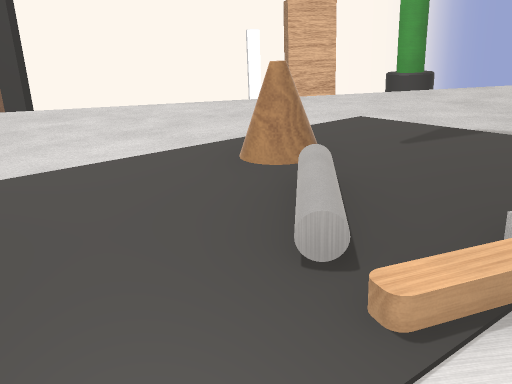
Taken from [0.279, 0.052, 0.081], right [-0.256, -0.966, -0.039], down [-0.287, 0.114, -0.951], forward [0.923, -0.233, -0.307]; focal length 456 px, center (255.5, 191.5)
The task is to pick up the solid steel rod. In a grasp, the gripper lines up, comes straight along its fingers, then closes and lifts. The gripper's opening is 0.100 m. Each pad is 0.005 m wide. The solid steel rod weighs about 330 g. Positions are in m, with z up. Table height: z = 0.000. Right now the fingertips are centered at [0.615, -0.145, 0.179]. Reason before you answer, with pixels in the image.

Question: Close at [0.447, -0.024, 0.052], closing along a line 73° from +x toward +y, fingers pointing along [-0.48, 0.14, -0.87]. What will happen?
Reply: Open fingertips: [209, 123] and [462, 114]
Their height above the table: 0.052 m
Way in: clear.
Between the pads: nothing. They close 0.034 m short of it.
Answer: The fingers miss it, and close on air.
